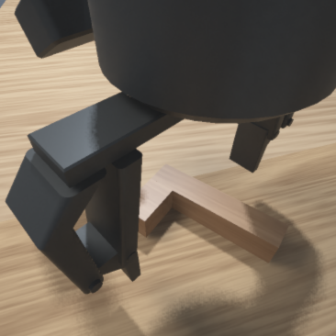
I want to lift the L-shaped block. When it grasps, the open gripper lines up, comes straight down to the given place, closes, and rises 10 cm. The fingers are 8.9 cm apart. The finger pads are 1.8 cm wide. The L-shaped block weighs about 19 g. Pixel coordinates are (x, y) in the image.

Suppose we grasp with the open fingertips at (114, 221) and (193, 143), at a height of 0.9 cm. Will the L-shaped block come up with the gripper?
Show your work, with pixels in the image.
Way in: clear.
The fingers overlap it by 0.9 cm from their tips.
Width at the pads: 4.3 cm
Once gripped, the pads press on it about 5° from head-on.
Weight: about 19 g
Center of mass: (196, 208), 3.1 cm horizontally from the middle of where it's gripped
The pads can hold that.
Answer: Yes
